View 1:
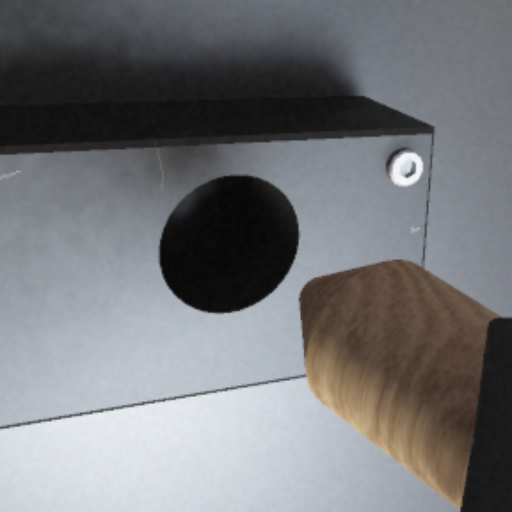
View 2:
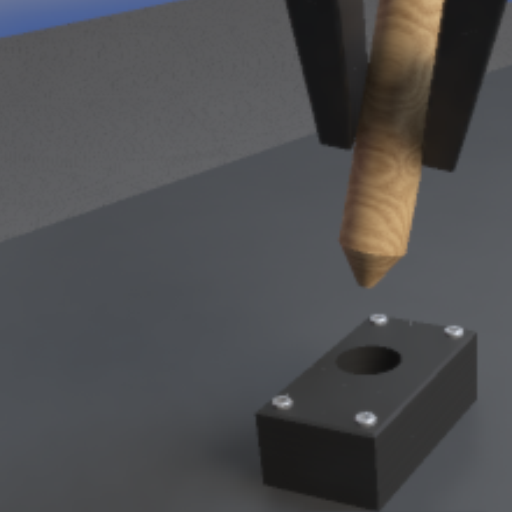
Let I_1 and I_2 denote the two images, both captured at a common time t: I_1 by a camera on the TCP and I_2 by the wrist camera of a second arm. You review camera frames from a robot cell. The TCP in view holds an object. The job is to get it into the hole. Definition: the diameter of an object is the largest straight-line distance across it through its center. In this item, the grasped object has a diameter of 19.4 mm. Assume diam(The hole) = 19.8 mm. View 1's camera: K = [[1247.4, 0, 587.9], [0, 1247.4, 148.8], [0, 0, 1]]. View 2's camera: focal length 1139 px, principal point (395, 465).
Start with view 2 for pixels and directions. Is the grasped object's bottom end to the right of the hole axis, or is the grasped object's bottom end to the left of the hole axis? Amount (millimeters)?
Right, 0.2 mm

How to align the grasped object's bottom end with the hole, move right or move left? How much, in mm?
Left, 0.2 mm

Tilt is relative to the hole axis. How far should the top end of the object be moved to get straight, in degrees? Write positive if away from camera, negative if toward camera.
-7°

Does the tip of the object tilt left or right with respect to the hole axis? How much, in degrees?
Left, 13°

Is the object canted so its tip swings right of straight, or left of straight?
Left

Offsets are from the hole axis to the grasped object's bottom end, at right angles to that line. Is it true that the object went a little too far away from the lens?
Yes

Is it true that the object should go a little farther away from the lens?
No
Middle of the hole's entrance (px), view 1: (231, 244)
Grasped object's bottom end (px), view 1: (314, 293)
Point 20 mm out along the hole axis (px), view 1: (292, 291)
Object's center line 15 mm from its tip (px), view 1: (392, 347)
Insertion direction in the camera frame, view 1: [-0.60, -0.23, 0.77]
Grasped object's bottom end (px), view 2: (365, 285)
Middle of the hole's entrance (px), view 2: (368, 360)
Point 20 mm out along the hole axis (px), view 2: (365, 297)
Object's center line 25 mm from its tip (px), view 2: (380, 199)
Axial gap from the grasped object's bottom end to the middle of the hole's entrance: 23.0 mm
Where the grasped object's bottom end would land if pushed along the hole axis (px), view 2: (369, 357)
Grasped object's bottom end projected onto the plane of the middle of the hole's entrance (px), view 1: (242, 239)
